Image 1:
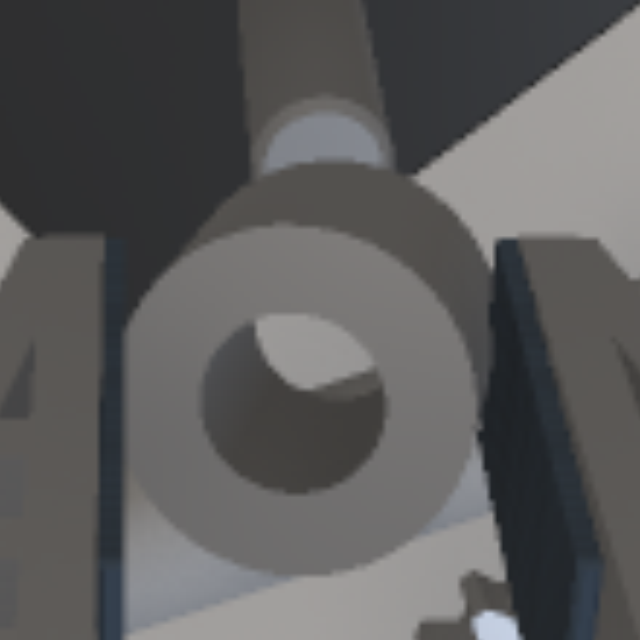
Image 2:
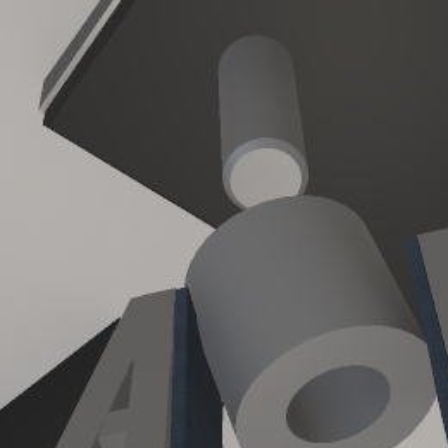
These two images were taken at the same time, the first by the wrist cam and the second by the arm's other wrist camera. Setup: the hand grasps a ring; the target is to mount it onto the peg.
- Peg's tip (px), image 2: [265, 180]
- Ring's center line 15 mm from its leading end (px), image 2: [325, 375]
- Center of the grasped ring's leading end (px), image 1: [336, 318]
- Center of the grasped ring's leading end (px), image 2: [278, 272]
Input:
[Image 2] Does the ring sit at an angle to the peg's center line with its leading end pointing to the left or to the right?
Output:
Left
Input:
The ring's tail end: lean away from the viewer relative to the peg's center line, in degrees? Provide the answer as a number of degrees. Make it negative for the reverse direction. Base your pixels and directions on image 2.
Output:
12
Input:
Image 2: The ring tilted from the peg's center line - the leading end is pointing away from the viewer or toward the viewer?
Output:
Toward
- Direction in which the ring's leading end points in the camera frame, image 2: [-0.26, -0.69, 0.67]
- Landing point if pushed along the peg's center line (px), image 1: [316, 173]
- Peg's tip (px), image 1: [323, 167]
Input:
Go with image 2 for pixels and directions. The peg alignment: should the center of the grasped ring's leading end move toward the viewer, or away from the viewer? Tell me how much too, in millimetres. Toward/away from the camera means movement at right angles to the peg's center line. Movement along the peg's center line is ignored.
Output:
0 mm
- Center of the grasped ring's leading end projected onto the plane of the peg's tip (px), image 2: [269, 176]
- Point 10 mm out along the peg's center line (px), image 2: [269, 224]
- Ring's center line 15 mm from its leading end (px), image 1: [302, 384]
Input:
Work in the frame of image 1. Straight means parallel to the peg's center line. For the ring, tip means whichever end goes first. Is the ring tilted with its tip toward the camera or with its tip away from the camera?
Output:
It's tilted 16° with its tip away from the camera.
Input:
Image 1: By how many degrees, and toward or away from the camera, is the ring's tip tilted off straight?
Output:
16 degrees, away from the camera.
